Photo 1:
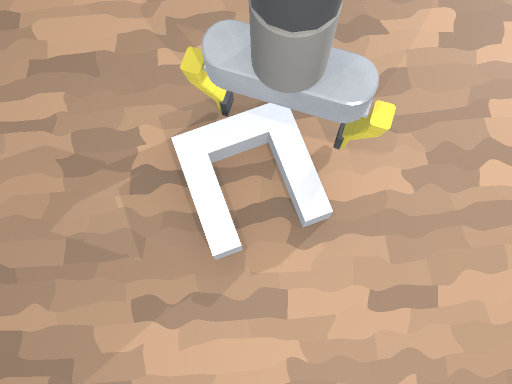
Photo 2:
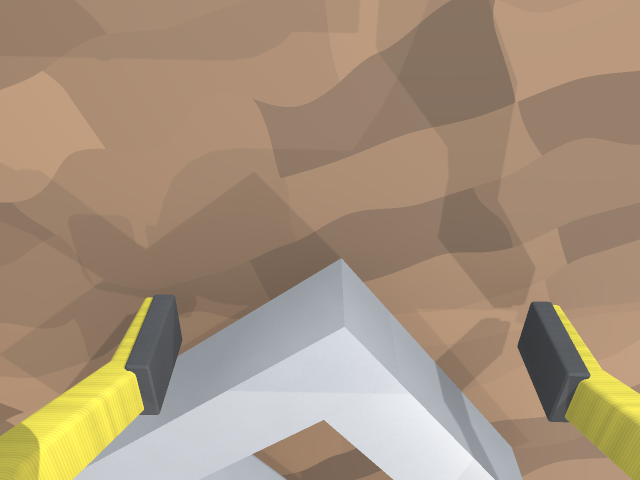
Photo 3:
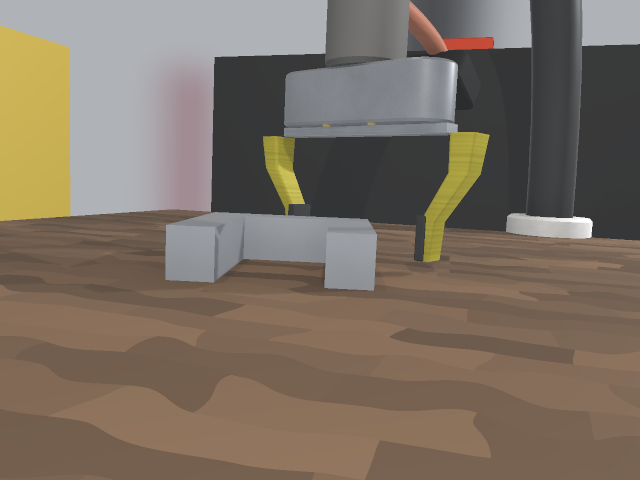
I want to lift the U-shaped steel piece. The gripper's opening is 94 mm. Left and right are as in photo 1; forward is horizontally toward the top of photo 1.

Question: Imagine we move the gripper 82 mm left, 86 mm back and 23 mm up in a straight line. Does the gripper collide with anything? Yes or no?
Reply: Yes
